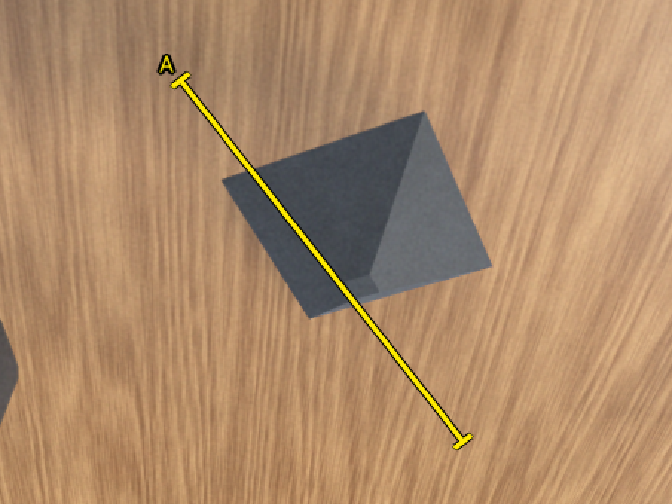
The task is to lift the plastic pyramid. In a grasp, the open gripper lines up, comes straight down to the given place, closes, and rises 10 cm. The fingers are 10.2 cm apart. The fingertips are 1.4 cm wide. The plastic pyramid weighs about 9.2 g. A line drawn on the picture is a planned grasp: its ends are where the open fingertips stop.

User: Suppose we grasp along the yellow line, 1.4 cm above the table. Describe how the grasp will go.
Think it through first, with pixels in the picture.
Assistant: Open fingertips: [180, 80] and [462, 441]
Way in: clear.
The fingers overlap it by 0.3 cm from their tips.
They meet a corner or a slope.
That's too steep for friction to hold.
Answer: It slips out of the fingers as they lift.
